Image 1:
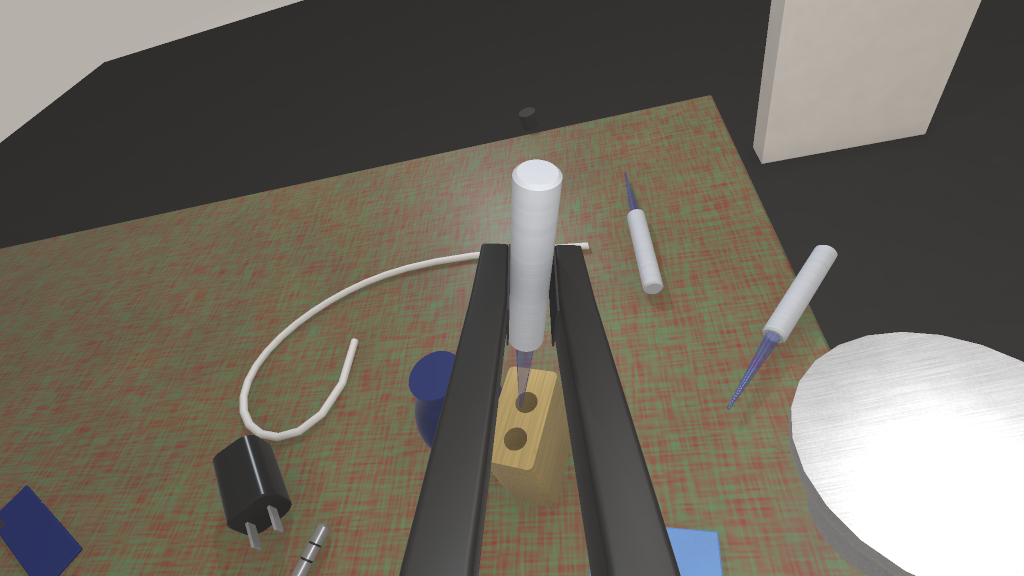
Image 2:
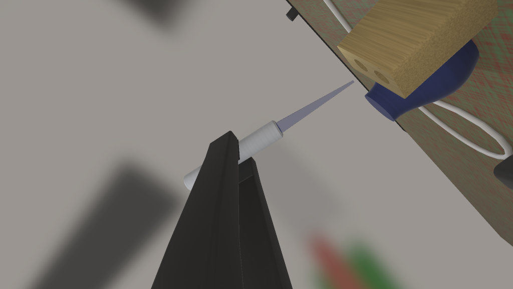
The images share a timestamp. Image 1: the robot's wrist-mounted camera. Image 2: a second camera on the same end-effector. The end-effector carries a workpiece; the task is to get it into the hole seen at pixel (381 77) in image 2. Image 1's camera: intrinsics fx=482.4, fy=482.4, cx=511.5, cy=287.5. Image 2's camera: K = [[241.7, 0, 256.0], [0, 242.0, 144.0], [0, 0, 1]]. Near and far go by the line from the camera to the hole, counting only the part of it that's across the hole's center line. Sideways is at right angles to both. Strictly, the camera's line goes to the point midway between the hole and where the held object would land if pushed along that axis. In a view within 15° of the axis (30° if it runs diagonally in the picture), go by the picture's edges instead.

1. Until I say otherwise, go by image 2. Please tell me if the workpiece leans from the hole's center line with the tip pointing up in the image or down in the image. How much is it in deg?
down, 14°

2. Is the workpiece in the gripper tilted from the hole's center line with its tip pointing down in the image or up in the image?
down

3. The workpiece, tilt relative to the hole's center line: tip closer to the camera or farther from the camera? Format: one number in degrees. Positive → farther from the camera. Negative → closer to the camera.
8

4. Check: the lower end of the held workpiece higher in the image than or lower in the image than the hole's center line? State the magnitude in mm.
higher, 9.1 mm

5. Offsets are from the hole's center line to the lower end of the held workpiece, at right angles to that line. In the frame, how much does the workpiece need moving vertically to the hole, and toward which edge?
9.1 mm, toward the bottom edge

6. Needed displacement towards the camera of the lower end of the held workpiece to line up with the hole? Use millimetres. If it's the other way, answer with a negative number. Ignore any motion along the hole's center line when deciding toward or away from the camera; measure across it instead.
5.8
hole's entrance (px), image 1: x=515, y=438
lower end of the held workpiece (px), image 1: x=520, y=406
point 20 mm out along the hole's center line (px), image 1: x=502, y=418
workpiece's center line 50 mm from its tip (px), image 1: x=525, y=338
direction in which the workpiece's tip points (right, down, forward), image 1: [-0.02, 0.66, 0.75]
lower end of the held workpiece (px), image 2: x=353, y=81
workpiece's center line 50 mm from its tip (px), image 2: x=278, y=128
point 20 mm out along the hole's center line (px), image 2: x=352, y=105
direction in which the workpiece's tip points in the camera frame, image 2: [0.84, -0.52, -0.18]
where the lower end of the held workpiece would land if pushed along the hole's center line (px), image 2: x=367, y=67
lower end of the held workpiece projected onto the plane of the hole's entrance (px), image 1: x=526, y=416
